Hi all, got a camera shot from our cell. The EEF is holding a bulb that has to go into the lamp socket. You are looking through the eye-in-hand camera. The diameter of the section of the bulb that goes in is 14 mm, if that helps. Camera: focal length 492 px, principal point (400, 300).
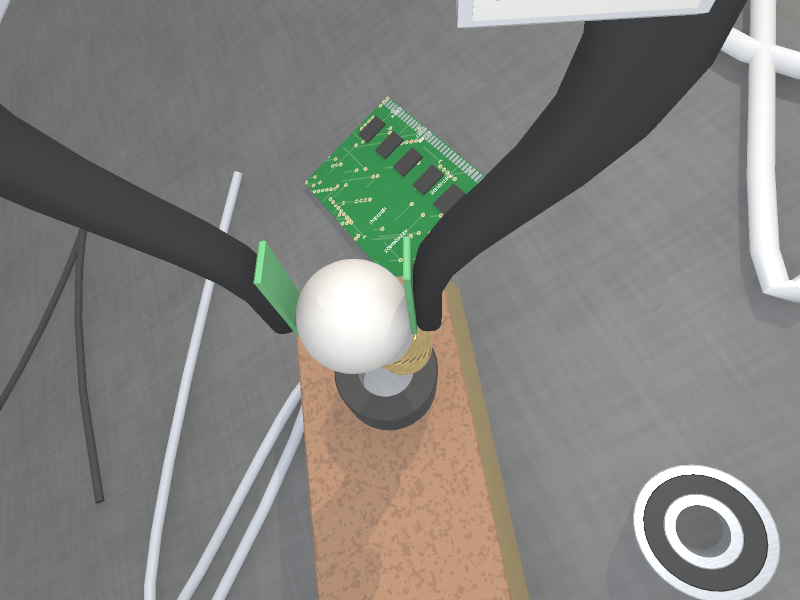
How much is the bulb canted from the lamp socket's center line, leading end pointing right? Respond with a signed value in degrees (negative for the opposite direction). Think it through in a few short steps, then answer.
Leading end at (406, 348)
30 mm back along its center line: (350, 314)
If it were straight, that would be at (401, 302)
The difference has a component of 52.3 px left
At about 5.2 px/mm, that's 52.3 / 5.2 = 10.1 mm
Its tail end leans asin(10.1 / 30) = 20° that way, so its leading end points right
=> 20
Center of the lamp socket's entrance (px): (385, 368)
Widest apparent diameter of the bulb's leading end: 54 px
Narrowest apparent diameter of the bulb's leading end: 49 px
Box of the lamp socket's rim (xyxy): [358, 342, 413, 396]
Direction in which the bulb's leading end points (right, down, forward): [0.38, 0.31, 0.88]
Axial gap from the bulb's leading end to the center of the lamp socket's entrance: 13.9 mm
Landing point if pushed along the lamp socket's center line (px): (408, 363)
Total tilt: 20 deg
